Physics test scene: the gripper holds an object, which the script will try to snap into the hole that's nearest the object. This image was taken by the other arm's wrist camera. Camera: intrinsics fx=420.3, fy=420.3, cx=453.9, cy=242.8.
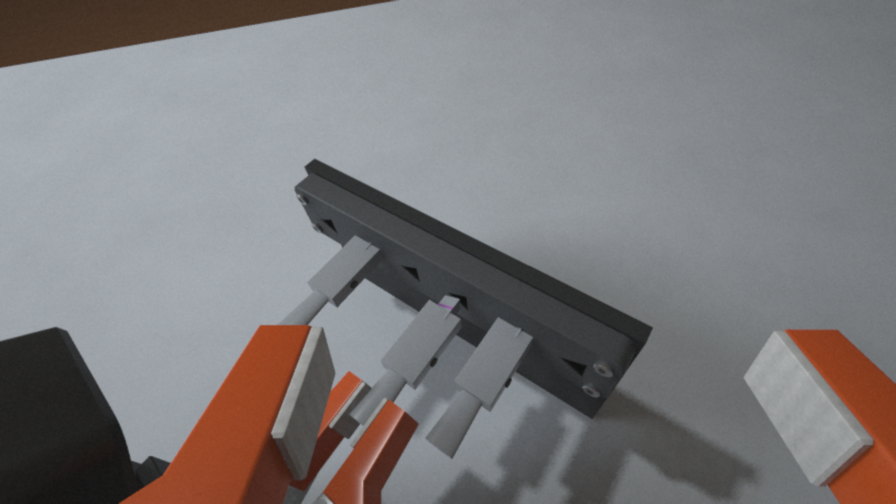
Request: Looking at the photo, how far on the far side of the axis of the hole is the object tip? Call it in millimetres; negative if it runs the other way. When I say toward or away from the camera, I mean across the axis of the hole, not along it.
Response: -0.8
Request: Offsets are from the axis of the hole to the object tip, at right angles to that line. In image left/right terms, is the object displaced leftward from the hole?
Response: Yes
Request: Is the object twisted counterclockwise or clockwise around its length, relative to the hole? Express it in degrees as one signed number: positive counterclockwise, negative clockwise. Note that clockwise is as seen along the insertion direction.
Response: -2
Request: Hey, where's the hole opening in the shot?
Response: (460,300)
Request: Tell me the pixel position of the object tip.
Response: (455,301)
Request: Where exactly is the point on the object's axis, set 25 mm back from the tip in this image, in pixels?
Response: (412,356)
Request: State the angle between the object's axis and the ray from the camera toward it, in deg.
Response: 68
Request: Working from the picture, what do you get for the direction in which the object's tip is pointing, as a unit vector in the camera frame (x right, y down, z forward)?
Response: [0.57, -0.68, 0.46]
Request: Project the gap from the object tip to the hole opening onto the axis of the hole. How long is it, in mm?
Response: 2.0 mm
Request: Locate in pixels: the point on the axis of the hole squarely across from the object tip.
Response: (457,304)
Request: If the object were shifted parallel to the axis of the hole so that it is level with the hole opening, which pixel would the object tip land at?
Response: (458,297)
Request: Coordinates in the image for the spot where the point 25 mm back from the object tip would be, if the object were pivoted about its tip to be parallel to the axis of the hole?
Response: (412,356)
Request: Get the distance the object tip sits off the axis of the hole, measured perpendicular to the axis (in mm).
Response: 1.6
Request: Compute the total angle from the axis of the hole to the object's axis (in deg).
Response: 0
